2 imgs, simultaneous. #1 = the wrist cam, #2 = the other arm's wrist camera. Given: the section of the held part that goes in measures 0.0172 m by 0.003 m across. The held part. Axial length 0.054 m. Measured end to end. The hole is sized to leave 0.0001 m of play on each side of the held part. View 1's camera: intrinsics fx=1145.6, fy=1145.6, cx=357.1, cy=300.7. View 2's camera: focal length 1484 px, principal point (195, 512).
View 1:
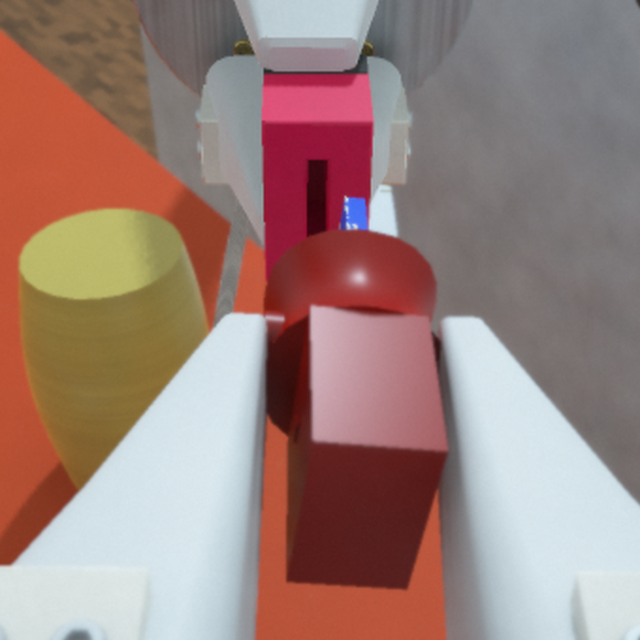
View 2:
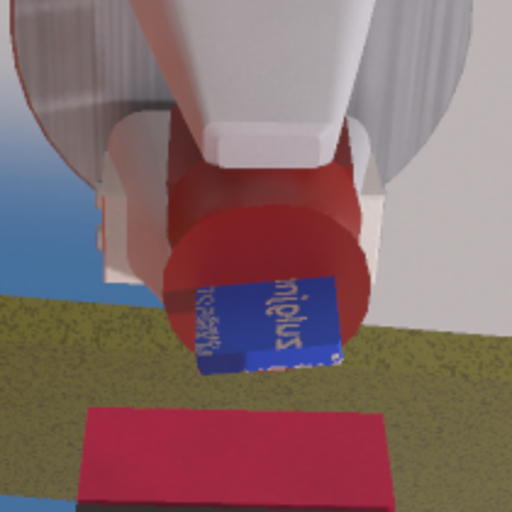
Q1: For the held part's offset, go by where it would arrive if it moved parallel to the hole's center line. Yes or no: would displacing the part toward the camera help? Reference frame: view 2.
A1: No

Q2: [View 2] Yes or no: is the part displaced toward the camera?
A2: Yes

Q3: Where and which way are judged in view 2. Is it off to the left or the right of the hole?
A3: right

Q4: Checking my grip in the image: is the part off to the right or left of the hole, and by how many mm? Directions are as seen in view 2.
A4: Right, 4 mm

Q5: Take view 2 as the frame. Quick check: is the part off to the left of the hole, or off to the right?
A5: It's off to the right.
